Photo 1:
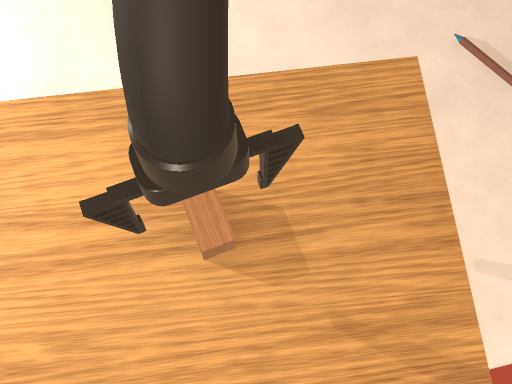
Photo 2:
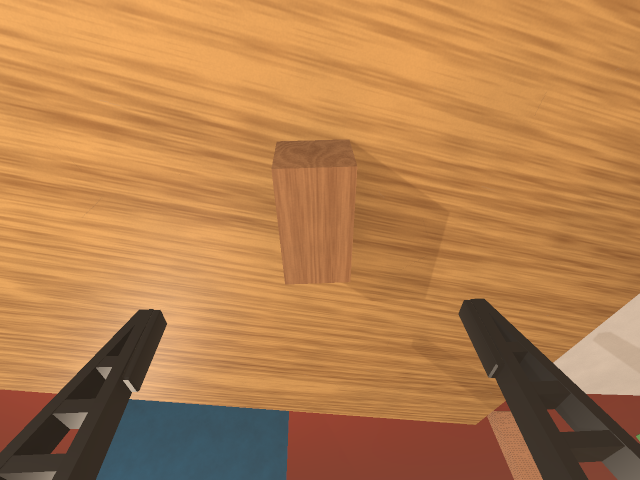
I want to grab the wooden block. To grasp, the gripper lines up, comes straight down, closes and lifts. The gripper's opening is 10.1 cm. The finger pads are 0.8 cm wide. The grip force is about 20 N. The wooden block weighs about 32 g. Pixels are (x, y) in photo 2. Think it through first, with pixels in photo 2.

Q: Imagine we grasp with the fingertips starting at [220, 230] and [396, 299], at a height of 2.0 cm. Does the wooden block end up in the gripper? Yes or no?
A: Way in: clear.
The fingers overlap it by 0.8 cm from their tips.
They meet a corner or a slope.
That's too steep for friction to hold.
Answer: No
